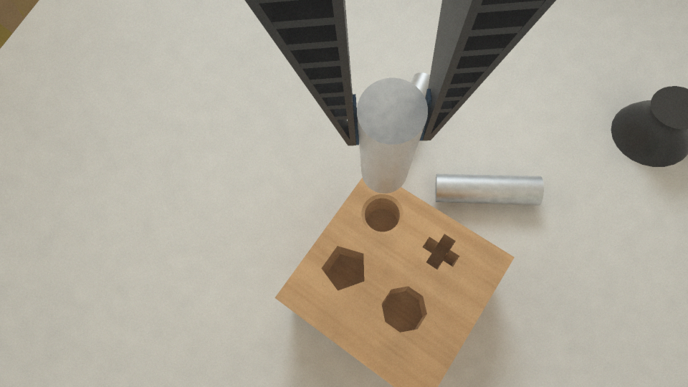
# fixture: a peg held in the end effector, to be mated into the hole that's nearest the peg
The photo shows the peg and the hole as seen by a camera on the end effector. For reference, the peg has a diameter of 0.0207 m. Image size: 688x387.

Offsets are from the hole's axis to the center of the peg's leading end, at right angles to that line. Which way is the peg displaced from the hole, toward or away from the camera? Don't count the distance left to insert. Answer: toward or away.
toward
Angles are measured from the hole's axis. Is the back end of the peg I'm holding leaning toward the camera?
Yes.
